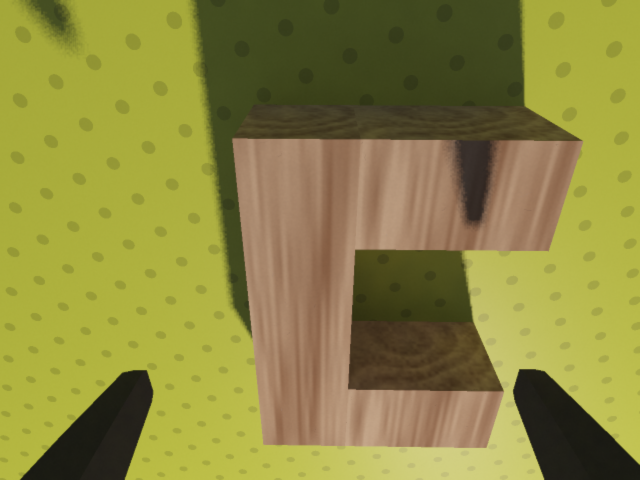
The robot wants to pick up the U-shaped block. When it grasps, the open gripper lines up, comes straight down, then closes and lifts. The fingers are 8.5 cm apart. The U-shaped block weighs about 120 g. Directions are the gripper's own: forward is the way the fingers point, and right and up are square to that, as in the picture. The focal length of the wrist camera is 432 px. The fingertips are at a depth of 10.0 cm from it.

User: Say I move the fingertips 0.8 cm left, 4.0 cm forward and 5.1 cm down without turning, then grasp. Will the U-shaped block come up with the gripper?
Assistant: No.

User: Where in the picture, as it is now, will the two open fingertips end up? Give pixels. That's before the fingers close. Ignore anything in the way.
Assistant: [197, 392] and [424, 391]

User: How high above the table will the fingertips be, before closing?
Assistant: 1.8 cm

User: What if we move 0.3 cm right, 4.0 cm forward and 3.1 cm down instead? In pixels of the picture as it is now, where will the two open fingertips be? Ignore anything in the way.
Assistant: [217, 353] and [460, 352]
